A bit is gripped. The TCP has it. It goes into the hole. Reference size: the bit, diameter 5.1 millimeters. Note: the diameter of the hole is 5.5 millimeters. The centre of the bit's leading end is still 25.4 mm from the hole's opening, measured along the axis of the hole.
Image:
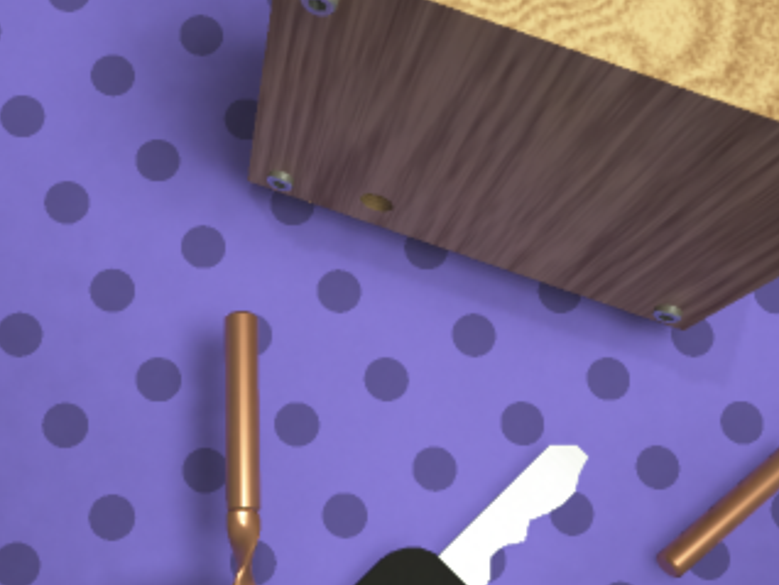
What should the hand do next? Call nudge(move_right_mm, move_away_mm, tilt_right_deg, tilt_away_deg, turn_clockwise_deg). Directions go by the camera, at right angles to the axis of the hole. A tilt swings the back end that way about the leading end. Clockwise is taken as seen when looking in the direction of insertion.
nudge(14.3, 2.9, -19, 3, 0)
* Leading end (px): (241, 315)
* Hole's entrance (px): (376, 202)
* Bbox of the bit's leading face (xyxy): [227, 310, 254, 319]
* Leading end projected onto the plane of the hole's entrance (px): (293, 165)
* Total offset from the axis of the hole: 15 mm
